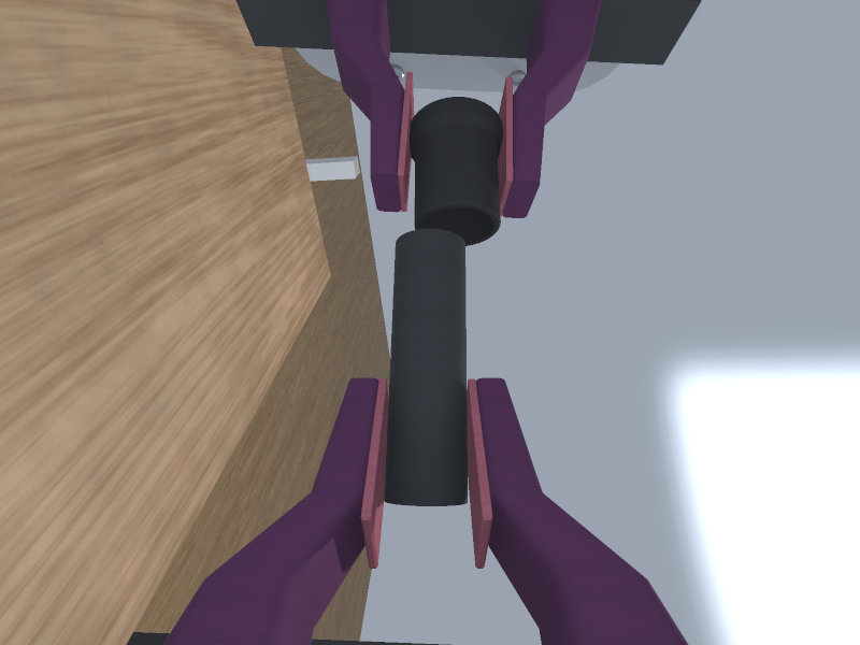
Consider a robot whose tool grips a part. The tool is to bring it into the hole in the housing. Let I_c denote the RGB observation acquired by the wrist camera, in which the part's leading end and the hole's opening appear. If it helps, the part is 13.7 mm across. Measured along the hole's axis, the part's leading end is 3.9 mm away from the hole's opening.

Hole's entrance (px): (457, 227)
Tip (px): (430, 246)
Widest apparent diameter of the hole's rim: 73 px
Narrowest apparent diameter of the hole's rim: 37 px
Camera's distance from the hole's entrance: 8.7 cm
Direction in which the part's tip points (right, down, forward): [0.02, -0.96, 0.29]
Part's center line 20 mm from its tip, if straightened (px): (430, 345)
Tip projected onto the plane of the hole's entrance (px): (430, 228)
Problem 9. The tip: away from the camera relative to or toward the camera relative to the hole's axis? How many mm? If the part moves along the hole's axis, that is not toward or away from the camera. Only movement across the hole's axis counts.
0.0 mm
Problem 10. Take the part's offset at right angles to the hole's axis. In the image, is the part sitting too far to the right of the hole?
No
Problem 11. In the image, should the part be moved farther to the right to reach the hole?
Yes
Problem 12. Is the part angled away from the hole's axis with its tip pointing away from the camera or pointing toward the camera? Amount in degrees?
0 degrees
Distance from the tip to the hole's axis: 5.3 mm
